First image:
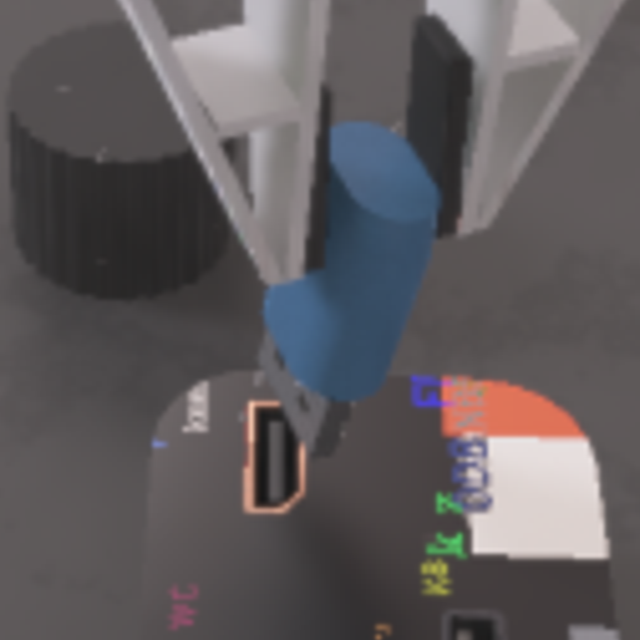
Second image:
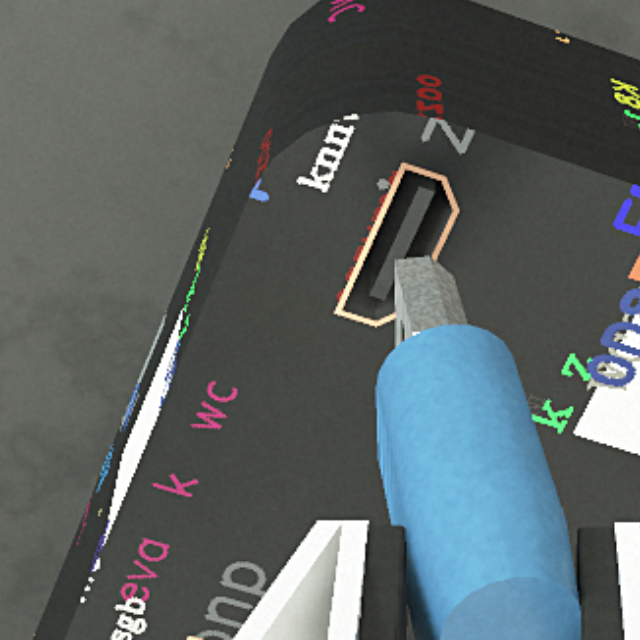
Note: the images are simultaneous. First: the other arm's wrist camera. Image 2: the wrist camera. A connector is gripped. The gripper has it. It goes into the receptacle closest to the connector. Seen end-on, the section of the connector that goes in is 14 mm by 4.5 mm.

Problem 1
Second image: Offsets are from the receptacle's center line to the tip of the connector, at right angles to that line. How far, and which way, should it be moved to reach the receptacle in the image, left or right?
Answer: 1.8 mm left
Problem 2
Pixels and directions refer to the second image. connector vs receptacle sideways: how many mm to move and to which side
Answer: 1.8 mm, left
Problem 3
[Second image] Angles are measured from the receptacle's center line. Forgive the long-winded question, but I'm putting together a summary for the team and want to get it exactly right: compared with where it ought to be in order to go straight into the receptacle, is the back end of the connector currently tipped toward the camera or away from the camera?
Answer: Away
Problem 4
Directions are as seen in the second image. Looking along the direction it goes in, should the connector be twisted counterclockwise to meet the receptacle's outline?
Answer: No.
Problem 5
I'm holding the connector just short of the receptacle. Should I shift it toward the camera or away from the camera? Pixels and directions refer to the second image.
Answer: I should shift it toward the camera.
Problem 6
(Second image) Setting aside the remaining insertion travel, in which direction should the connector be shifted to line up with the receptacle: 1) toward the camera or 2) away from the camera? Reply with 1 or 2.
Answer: 1
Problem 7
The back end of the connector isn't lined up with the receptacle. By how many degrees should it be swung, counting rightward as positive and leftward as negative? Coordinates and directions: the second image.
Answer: -9.1°
